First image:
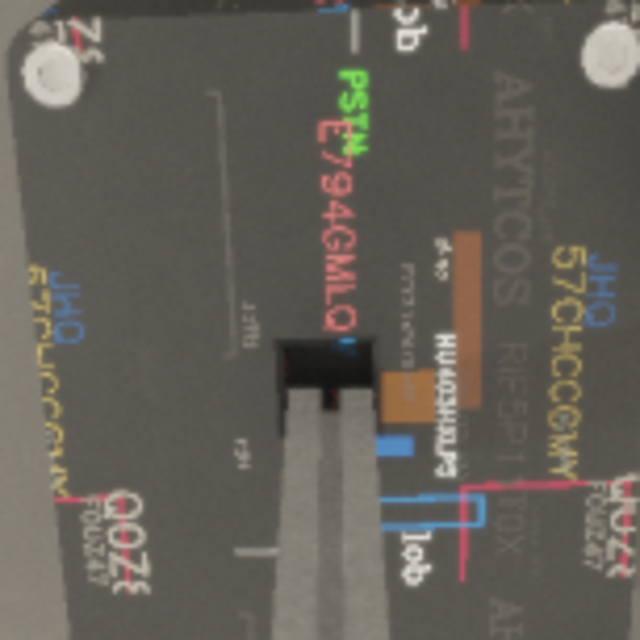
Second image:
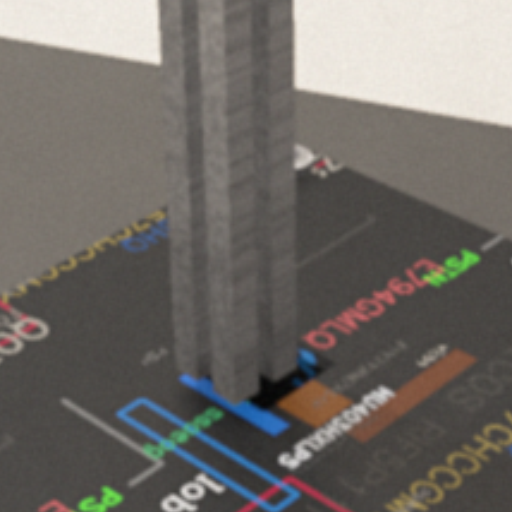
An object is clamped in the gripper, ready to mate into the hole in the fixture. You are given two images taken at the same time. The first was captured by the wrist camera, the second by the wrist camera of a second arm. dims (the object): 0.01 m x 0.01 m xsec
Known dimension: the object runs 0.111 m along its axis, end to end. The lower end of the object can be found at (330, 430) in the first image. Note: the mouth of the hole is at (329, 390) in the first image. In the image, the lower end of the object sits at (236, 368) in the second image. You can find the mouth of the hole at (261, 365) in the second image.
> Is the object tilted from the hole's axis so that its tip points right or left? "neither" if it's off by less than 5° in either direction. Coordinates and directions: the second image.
neither
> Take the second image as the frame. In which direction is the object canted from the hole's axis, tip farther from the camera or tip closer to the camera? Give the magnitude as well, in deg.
0.0°
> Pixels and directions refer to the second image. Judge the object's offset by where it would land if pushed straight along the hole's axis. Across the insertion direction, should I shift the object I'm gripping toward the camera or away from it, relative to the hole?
I should shift it away from the camera.
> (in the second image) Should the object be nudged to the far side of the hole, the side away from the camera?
Yes
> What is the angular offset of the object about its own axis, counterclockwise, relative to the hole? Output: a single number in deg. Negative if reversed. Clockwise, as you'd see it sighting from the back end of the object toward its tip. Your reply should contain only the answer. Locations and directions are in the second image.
-1.9
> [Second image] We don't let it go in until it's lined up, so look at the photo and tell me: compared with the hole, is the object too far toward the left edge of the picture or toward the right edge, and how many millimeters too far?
Toward the left edge, 3.1 mm
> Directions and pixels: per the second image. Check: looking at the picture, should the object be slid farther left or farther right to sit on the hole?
Farther right
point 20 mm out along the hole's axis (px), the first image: (329, 441)
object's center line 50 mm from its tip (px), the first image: (330, 587)
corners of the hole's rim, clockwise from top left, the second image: (197, 367), (260, 328), (325, 363), (263, 405)
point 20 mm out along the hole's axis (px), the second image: (259, 223)
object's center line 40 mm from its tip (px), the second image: (227, 60)
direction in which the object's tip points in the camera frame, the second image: [0.02, 0.85, 0.53]
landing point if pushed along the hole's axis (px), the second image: (236, 381)
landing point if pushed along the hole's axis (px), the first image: (330, 425)
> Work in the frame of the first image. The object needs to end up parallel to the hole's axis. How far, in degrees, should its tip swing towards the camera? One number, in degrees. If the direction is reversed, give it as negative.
0.0
